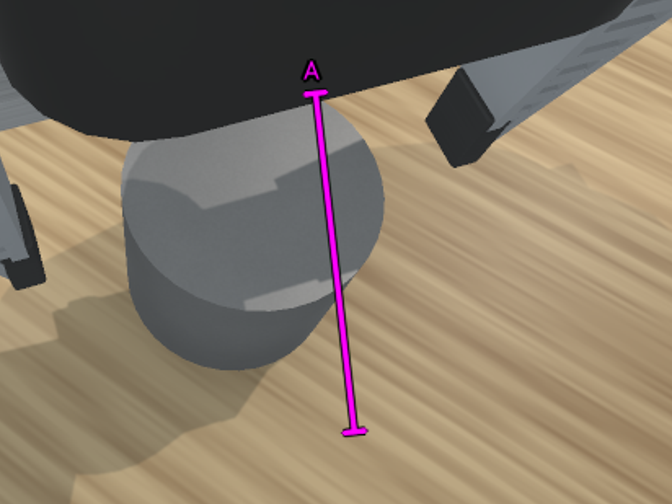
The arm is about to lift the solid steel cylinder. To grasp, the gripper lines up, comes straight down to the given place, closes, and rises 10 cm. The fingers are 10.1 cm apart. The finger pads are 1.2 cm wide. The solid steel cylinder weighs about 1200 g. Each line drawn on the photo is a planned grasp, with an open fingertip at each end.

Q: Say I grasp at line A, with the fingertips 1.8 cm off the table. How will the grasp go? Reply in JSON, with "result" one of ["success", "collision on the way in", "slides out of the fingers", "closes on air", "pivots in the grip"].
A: {"result": "slides out of the fingers"}
